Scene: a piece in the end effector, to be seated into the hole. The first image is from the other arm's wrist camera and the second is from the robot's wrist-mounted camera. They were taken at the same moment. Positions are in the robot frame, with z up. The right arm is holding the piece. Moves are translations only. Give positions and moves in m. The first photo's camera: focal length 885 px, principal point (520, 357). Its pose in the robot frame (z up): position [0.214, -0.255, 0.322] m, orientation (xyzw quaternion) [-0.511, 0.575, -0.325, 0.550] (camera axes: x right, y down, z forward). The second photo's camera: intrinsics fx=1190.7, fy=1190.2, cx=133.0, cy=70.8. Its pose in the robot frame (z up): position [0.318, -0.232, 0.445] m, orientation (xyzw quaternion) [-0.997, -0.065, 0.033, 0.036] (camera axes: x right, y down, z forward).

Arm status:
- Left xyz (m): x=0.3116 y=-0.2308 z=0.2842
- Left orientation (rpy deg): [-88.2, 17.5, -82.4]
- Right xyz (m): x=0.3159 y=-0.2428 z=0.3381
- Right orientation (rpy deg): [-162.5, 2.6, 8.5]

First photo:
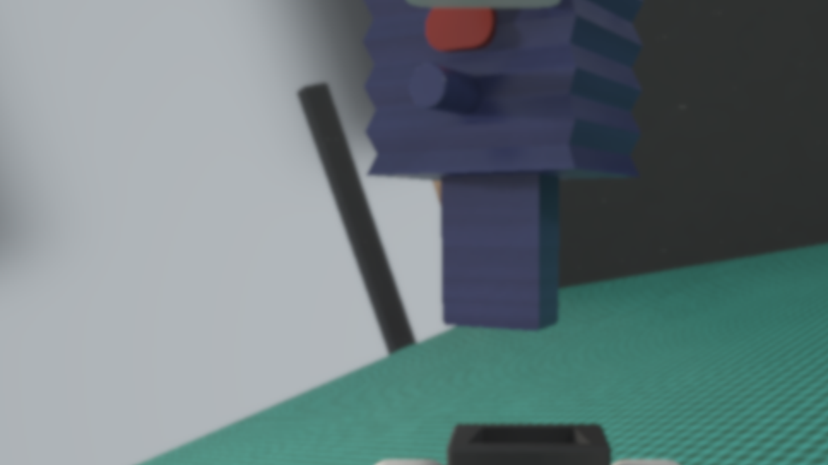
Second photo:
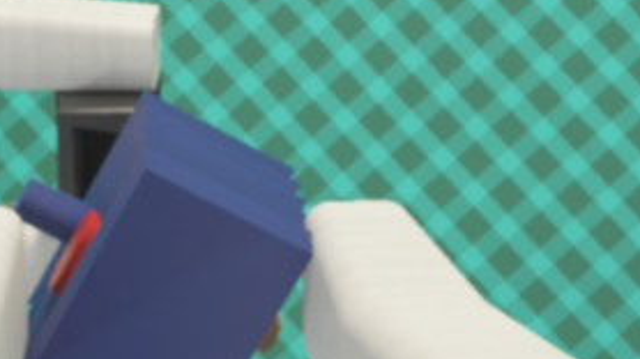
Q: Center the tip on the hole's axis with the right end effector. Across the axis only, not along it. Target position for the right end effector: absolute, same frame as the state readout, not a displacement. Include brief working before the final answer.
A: Now at x=0.3159 y=-0.2428 z=0.3381
Move by x=-0.0062 y=-0.0035 z=-0.0005
x: 0.3159 - 0.0062 = 0.3097
y: -0.2428 - 0.0035 = -0.2463
z: 0.3381 - 0.0005 = 0.3376
Answer: x=0.3097 y=-0.2463 z=0.3376
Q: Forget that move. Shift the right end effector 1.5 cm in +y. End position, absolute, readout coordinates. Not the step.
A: x=0.3159 y=-0.2278 z=0.3381
